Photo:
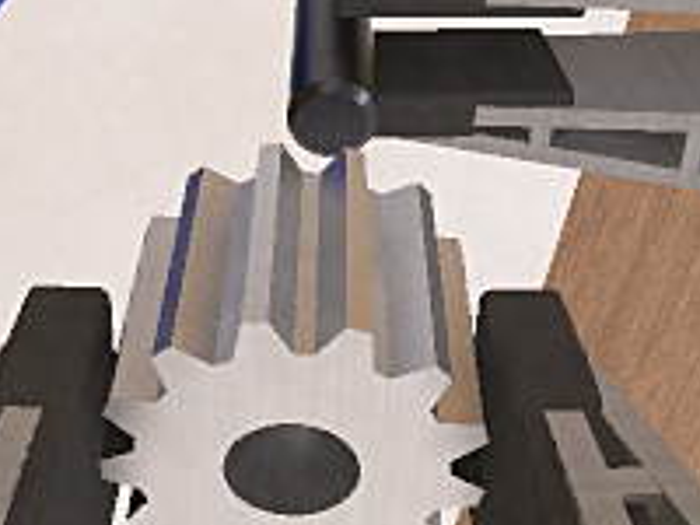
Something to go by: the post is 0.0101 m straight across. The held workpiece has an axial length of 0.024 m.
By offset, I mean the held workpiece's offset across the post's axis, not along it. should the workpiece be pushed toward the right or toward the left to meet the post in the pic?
toward the right
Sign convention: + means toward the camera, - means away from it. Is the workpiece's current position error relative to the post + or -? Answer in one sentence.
The error is -.
